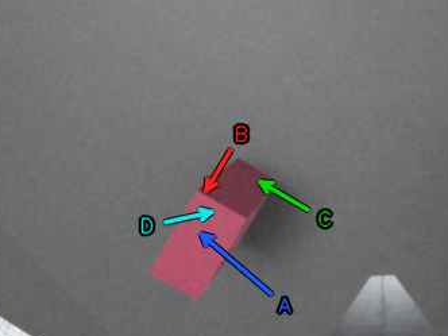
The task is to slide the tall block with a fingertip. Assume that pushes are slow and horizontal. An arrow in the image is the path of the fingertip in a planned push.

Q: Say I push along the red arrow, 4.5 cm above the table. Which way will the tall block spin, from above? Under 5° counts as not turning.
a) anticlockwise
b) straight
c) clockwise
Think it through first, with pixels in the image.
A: The push goes from (230, 150) to (206, 190).
In the image, it goes mostly down.
The center of mass is at (220, 221). Projected to the push's height, it's at (215, 226).
The push's line passes left of the center of mass.
Pushing down, left of the center of mass, turns it counterclockwise.
Answer: a
